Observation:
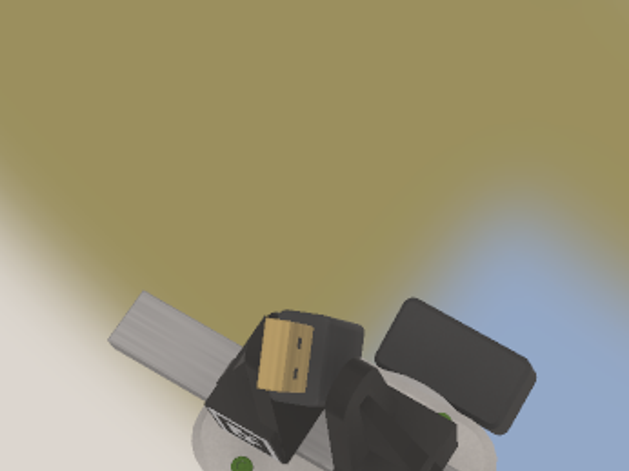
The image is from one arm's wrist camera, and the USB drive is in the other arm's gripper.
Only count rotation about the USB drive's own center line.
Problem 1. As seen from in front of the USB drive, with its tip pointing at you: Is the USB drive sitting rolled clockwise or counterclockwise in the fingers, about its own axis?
counterclockwise
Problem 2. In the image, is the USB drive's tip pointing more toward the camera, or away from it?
toward
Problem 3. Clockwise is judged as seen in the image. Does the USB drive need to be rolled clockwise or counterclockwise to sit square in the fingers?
clockwise
